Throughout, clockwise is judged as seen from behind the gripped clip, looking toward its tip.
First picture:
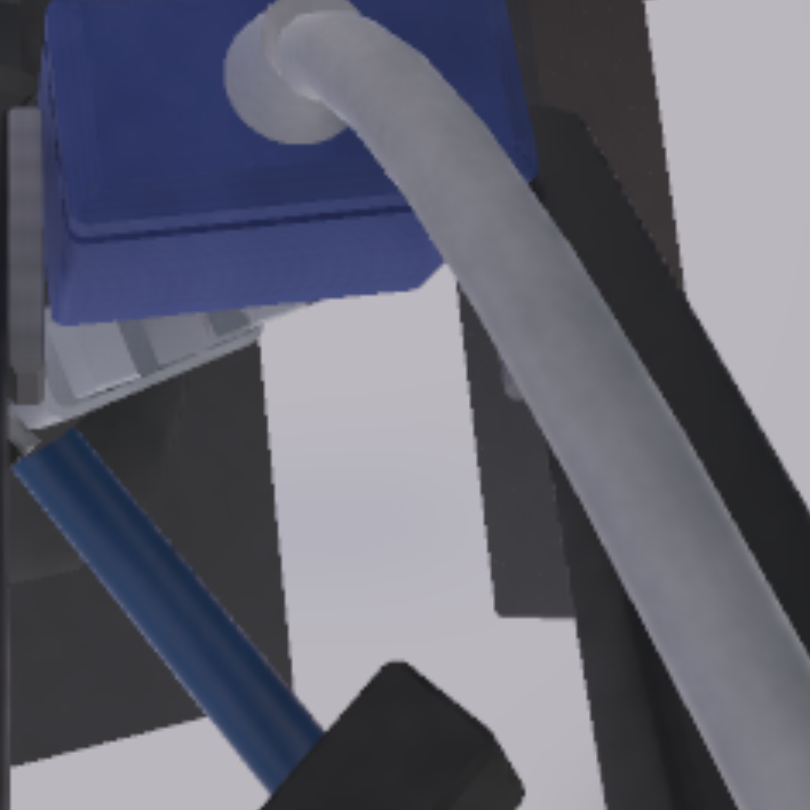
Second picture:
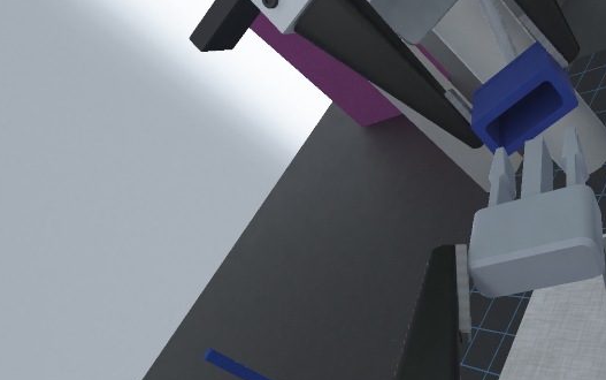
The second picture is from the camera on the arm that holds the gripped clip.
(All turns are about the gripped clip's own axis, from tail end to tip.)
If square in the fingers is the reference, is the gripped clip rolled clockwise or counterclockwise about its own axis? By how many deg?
22.4 degrees counterclockwise
